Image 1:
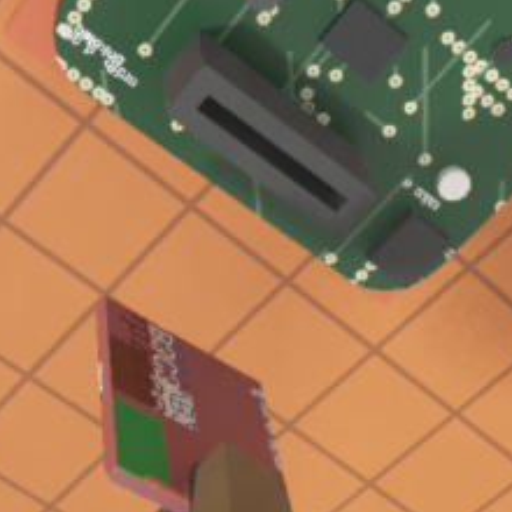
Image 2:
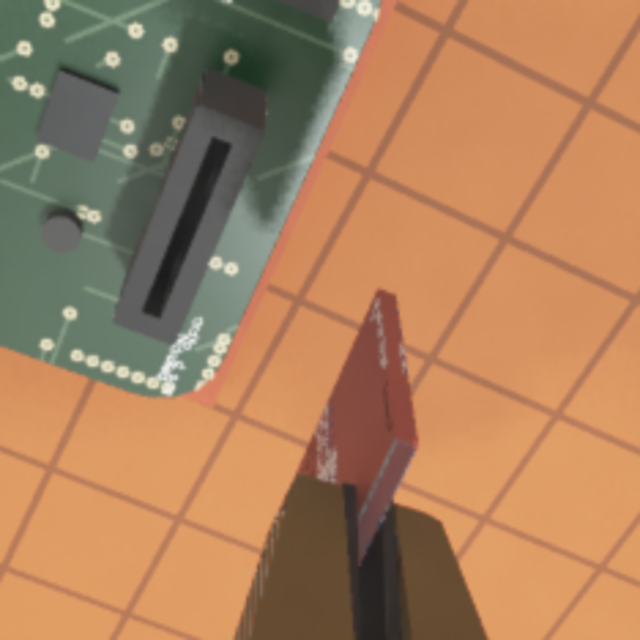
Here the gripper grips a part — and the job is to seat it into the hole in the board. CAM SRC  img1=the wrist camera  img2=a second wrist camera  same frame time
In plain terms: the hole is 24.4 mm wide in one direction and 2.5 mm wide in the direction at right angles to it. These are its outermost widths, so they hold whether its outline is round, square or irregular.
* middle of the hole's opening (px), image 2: [185, 231]
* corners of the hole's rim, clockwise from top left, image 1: [208, 94], [348, 199], [336, 212], [195, 109]
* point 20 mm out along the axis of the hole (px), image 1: [292, 225]

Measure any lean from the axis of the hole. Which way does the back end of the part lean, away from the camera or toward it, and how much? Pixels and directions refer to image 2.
Toward the camera, 3 degrees.
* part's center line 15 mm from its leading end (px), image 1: [192, 419]
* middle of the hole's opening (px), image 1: [274, 155]

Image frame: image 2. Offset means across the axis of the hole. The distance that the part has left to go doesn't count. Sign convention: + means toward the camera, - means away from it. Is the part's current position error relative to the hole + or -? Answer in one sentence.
The error is -.

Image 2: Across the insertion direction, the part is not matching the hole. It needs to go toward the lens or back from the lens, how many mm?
Toward the lens, 7 mm.
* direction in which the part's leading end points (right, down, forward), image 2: [0.00, -0.47, 0.88]

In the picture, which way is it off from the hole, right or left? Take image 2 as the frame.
right

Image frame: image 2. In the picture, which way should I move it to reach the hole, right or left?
left
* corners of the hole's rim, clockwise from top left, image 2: [212, 135], [232, 144], [160, 319], [141, 312]
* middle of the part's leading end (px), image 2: [344, 386]
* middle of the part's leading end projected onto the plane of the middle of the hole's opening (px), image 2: [341, 297]
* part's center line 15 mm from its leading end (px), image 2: [348, 456]
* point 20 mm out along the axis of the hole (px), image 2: [169, 308]
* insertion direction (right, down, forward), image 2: [0.01, -0.52, 0.86]
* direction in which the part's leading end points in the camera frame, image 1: [-0.08, -0.60, 0.80]
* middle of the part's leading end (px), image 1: [180, 345]
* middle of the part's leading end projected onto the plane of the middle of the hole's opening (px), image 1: [174, 262]

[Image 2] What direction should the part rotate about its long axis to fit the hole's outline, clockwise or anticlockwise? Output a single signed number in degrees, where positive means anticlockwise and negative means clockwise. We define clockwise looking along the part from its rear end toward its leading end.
-2
